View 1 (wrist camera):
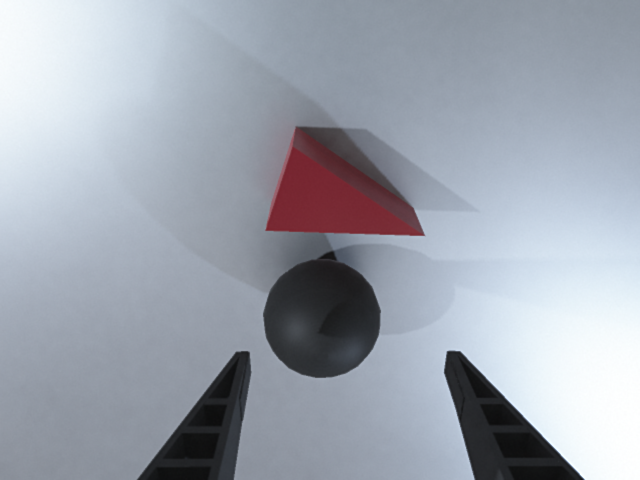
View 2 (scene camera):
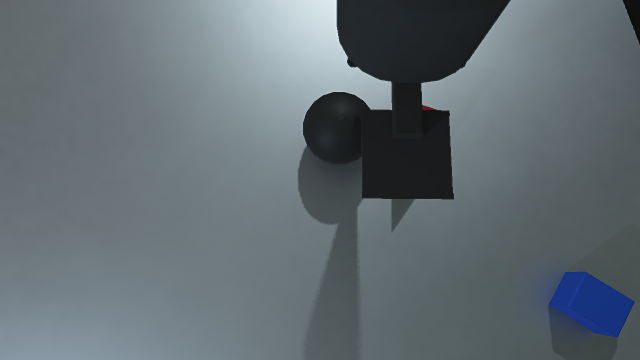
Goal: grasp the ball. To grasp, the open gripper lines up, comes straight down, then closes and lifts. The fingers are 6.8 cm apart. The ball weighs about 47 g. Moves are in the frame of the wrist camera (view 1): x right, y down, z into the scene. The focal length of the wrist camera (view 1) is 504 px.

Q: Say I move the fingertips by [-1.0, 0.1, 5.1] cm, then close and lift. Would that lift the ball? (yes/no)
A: yes

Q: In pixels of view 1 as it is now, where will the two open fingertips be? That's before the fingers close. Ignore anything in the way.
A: [244, 335] and [395, 335]

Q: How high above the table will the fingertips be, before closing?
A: 3.2 cm
